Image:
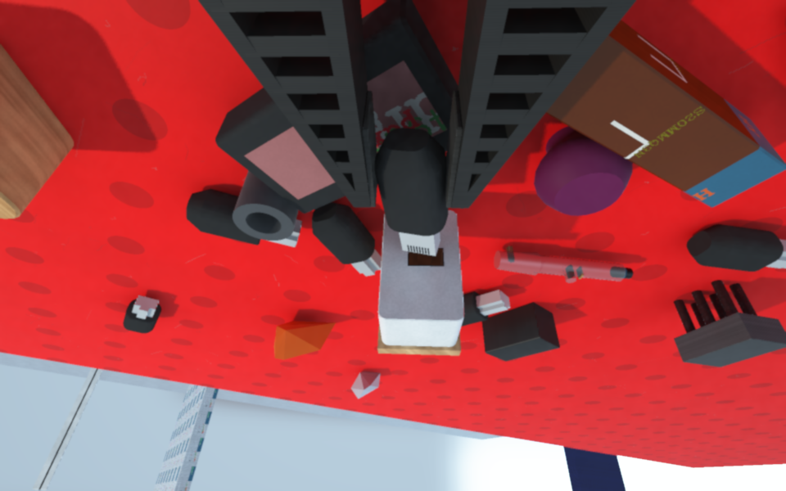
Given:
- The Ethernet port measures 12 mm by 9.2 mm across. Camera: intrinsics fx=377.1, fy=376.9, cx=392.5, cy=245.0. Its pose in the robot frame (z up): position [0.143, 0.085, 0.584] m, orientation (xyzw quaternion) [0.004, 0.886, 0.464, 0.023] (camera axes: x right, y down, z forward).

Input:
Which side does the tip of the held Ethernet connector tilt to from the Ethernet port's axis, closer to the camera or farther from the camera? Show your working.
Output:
Tip at x=421, y=246
30 mm back along its center line: x=412, y=181
If it were straight, that would be at x=425, y=184
The difference has a component of 2.5 px farther from the camera
At about 2.61 px/mm, that's 2.5 / 2.61 = 1.0 mm
Its tail end leans asin(1.0 / 30) = 2° that way, so its tip points closer to the camera
So: closer

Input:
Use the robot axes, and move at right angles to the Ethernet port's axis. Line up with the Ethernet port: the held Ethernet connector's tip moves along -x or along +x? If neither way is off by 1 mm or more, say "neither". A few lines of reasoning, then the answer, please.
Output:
Move right ≈ 1.7 mm, along [-1.00, 0.00, 0.06]
Move farther from the camera ≈ -0.7 mm, along [-0.06, 0.00, -1.00]
x: 1.7 × -1.0 + -0.7 × -0.06 = -1.7 mm
So: -x

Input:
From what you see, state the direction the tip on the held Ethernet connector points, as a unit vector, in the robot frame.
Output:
[-0.12, 0.99, 0.04]

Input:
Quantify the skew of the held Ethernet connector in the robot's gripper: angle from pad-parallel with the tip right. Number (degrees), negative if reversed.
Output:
7

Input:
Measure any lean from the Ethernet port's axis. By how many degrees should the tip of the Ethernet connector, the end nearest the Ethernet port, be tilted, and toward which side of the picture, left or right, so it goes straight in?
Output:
7° to the left

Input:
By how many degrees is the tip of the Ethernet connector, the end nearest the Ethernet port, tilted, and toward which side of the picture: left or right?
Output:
7° to the right

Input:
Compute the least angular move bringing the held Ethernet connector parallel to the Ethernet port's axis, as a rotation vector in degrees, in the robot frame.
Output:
[-2, 0, -7]

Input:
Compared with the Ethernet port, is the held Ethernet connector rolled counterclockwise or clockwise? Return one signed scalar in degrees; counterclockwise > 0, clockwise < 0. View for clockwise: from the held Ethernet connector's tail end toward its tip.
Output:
-15

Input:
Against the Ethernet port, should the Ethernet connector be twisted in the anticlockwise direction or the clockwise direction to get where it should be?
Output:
anticlockwise

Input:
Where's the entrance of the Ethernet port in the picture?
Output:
x=425, y=256

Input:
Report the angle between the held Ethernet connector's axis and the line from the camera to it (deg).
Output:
37

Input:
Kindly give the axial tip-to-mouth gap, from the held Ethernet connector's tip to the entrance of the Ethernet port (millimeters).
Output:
5.5

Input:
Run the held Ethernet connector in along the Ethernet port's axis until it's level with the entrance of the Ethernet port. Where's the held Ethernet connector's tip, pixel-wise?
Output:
x=421, y=254
